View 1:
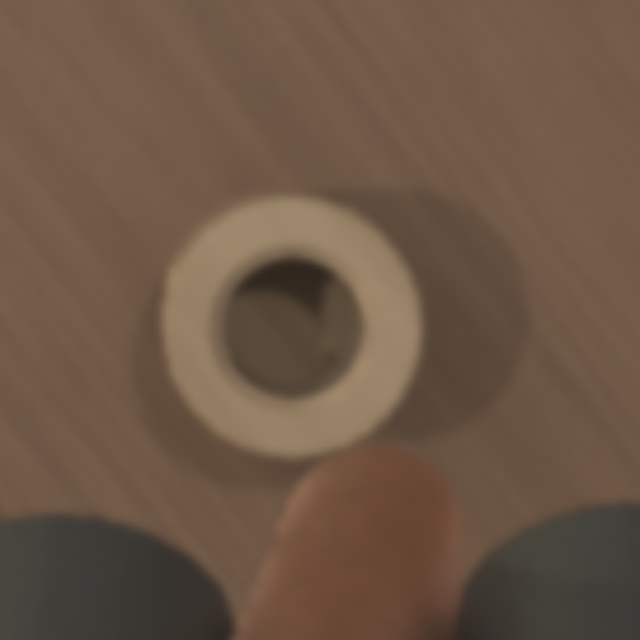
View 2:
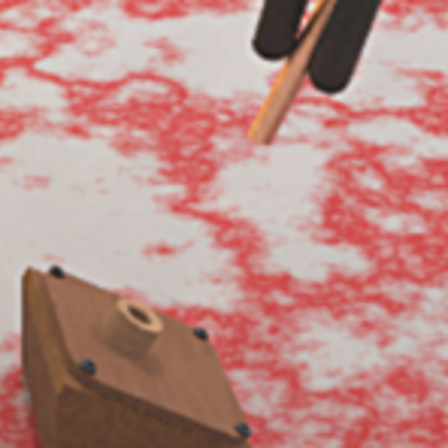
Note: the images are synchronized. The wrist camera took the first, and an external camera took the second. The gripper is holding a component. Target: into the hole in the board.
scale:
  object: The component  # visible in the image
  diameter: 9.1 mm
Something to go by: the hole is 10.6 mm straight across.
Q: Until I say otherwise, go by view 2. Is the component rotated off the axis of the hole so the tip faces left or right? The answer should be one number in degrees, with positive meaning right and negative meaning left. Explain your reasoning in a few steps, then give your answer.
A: Tip at (259, 139)
50 mm back along its center line: (328, 10)
If it were straight, that would be at (341, 18)
The difference has a component of 15.9 px left
At about 3.0 px/mm, that's 15.9 / 3.0 = 5.3 mm
Its rear end leans asin(5.3 / 50) = 6° that way, so its tip points right
Answer: 6
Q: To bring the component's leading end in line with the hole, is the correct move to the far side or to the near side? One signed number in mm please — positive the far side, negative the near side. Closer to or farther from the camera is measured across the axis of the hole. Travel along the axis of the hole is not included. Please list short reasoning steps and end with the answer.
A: Tip at (259, 139), hole at (140, 314)
Gap along the axis ≈ 79.9 mm
Pushed straight in, it lands at (137, 316)
Its miss has a component of 3.6 px to the near side
Scale that way ≈ 1.02 px/mm
Offset = 3.6 / 1.02 = 3.5 mm
Answer: 3.5
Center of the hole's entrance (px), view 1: (294, 329)
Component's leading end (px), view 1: (373, 535)
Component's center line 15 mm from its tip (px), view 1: (362, 585)
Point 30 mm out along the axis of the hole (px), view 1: (316, 369)
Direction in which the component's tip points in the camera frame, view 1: [0.02, -0.21, 0.98]
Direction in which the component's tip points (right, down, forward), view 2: [-0.41, 0.83, 0.36]
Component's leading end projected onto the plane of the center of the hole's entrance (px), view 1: (295, 377)
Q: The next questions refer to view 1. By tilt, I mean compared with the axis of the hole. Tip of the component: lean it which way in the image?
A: Left
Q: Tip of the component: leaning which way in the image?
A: Right
